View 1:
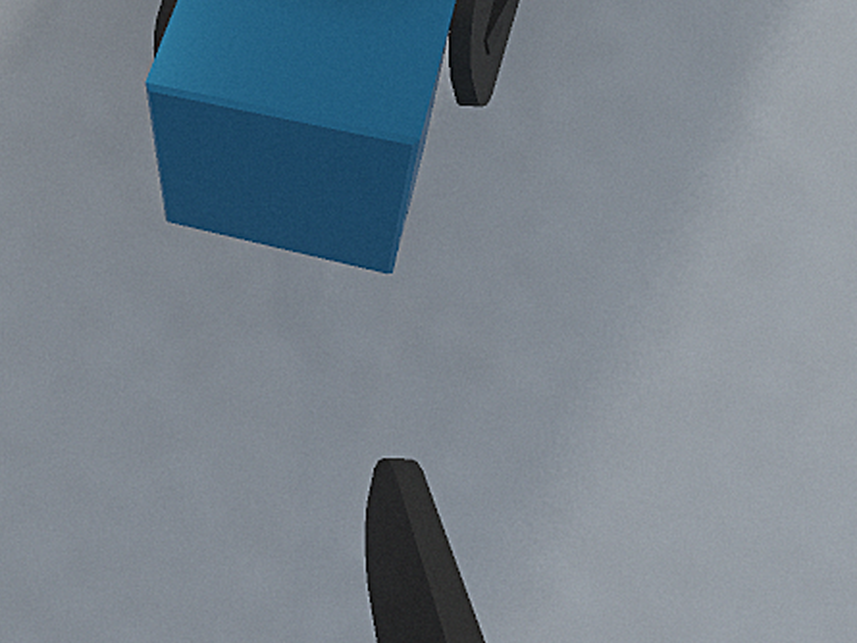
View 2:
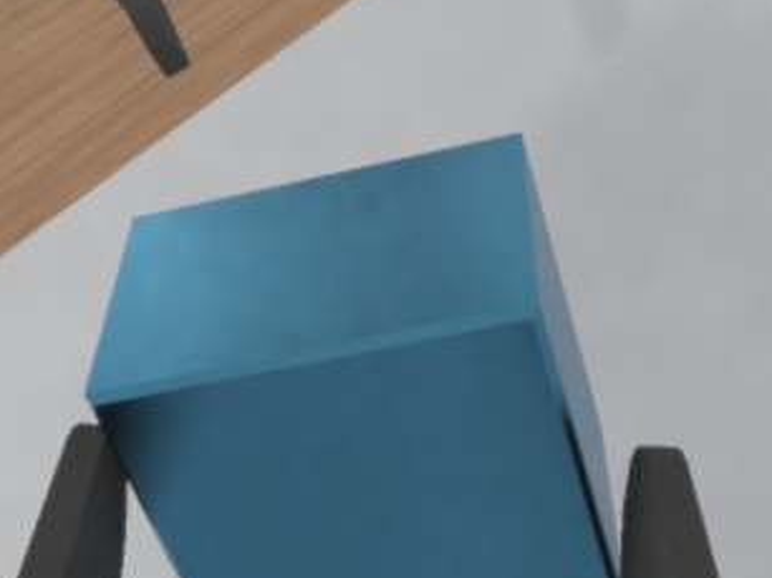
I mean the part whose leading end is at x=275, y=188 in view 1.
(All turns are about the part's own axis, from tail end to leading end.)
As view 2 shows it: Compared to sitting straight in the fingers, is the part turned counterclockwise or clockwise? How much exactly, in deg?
17° counterclockwise
